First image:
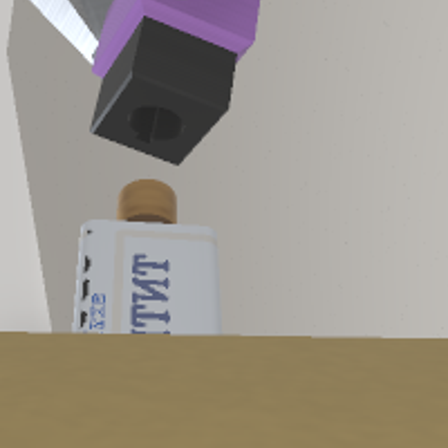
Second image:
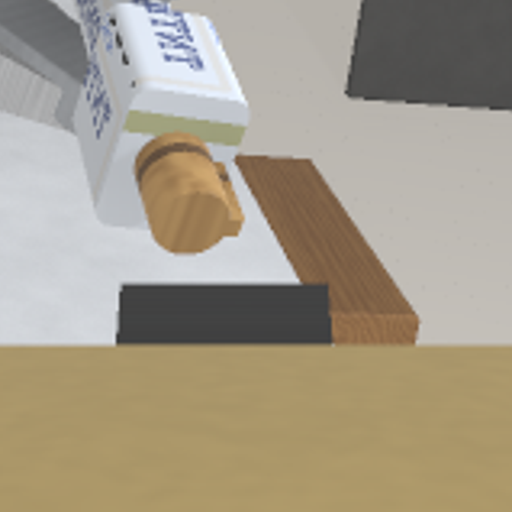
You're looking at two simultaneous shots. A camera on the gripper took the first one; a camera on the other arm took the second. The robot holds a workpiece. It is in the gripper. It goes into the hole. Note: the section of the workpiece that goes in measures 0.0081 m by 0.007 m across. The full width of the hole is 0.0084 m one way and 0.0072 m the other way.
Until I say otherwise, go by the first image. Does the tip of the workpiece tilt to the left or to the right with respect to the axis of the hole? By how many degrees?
8° left
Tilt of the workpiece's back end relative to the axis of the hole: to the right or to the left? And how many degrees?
8° right
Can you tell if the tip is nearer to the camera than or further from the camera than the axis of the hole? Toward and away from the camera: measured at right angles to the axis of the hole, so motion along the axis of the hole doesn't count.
nearer
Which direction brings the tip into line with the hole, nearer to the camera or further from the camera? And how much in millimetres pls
3 mm further
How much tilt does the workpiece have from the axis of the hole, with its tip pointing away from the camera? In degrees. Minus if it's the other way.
12
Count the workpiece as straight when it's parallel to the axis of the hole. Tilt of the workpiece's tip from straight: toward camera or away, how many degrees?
Away, 12°
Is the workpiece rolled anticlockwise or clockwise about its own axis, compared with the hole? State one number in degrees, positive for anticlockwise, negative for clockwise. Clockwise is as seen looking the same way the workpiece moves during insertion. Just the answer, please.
19
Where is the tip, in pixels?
(147, 198)
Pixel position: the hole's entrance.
(156, 123)
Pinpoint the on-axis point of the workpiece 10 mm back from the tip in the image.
(146, 266)
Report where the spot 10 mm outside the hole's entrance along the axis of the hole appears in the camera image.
(142, 189)
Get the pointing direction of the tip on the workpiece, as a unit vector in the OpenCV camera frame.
[0.01, -0.68, 0.74]
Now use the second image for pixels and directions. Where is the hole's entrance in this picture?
(224, 339)
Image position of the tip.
(192, 223)
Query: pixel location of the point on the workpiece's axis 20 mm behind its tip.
(148, 92)
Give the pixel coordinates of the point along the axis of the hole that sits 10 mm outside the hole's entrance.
(224, 246)
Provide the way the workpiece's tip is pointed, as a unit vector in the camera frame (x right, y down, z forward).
[0.23, 0.50, -0.84]
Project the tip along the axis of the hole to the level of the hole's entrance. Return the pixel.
(189, 339)
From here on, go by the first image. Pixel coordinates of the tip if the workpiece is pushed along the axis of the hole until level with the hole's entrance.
(164, 112)
